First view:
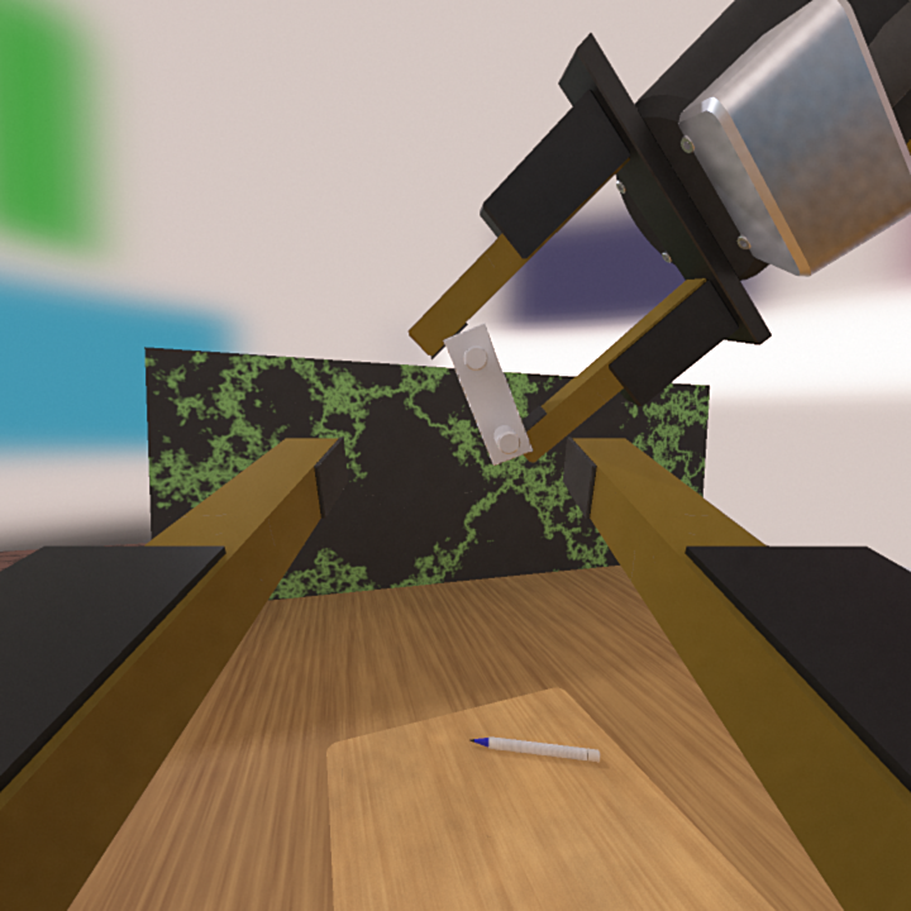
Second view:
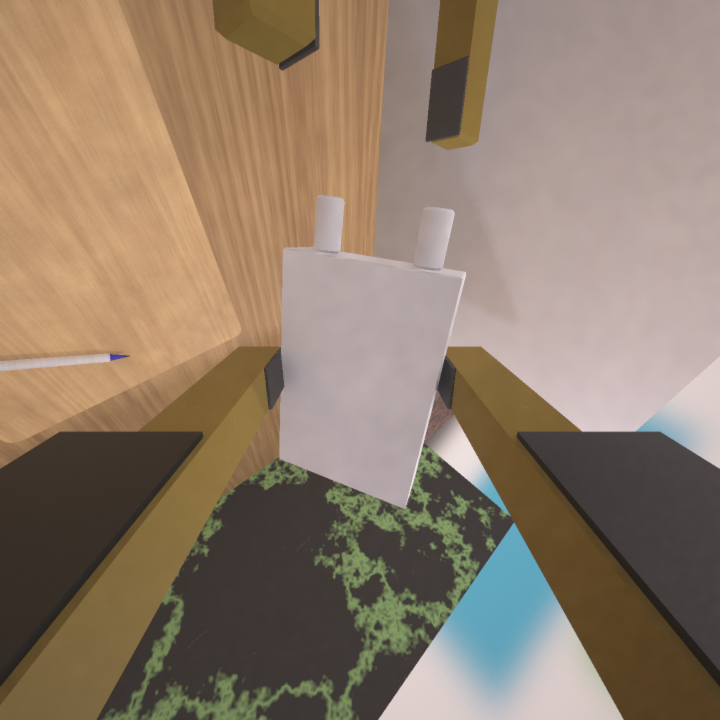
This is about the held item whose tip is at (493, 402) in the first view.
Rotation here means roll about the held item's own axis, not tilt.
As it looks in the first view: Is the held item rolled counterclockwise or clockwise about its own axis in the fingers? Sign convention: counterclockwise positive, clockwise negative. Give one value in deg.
-21.3
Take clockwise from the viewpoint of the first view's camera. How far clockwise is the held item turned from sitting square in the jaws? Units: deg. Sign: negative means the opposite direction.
21.3
